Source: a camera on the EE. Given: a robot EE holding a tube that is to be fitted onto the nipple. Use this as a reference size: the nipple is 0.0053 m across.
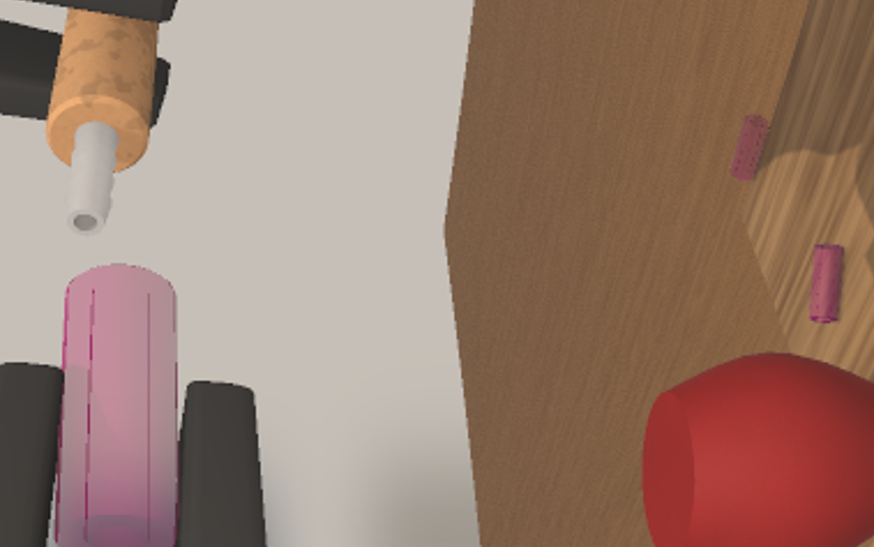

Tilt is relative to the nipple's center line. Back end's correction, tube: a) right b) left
b
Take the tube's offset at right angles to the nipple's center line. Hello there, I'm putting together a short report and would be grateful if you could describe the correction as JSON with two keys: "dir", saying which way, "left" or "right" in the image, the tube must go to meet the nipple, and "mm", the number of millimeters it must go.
{"dir": "left", "mm": 4}
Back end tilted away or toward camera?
away
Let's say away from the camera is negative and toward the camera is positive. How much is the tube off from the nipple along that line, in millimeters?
+4 mm
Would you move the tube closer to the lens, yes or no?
No
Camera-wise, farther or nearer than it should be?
Nearer
